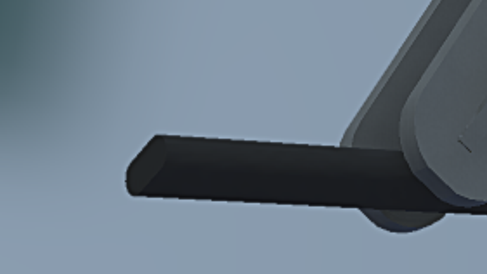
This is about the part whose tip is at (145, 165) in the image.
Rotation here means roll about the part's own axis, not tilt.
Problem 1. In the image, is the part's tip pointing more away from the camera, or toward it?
Toward
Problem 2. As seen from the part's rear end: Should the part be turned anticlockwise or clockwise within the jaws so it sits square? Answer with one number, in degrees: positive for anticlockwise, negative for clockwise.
15
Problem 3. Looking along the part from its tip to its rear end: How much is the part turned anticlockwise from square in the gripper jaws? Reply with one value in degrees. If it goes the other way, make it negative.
15
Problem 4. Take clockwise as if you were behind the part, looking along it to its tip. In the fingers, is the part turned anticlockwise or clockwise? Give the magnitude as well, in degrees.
Clockwise, 15 degrees
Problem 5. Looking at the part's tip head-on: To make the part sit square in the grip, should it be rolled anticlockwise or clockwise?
Clockwise
